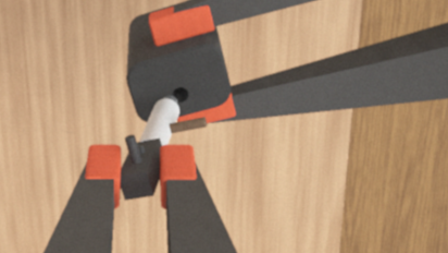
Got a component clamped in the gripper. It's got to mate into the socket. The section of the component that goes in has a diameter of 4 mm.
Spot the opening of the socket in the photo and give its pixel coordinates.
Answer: x=180, y=94
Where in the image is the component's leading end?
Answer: x=170, y=102
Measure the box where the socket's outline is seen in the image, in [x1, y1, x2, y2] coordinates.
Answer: [172, 87, 188, 102]
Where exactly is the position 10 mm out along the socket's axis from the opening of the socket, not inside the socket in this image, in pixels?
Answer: x=181, y=110
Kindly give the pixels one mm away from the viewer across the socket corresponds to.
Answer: 3.4
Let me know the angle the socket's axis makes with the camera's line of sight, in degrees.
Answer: 23°
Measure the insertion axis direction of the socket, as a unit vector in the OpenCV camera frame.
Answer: [0.10, -0.52, 0.85]
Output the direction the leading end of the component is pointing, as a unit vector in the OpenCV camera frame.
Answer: [0.28, -0.50, 0.82]
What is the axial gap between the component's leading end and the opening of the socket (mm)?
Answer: 1 mm
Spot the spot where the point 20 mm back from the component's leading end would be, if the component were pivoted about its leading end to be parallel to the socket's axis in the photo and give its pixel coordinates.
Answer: x=172, y=134
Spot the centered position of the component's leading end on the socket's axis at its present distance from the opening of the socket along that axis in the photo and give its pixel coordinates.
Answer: x=180, y=95
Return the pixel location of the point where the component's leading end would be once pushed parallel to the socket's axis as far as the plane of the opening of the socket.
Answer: x=170, y=101
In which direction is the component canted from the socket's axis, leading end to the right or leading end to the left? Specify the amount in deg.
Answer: right, 10°
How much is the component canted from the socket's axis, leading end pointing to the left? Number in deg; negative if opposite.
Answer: -10
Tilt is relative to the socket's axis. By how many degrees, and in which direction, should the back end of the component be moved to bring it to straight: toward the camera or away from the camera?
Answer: 2°, away from the camera
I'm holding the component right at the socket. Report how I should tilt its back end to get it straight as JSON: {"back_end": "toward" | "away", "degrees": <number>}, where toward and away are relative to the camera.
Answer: {"back_end": "away", "degrees": 2}
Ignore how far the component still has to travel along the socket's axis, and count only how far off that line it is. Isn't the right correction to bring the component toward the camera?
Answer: Yes
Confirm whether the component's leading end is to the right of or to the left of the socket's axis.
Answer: left
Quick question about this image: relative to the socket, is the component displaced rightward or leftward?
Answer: It's displaced leftward.
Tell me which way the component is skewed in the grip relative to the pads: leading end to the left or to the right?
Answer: right
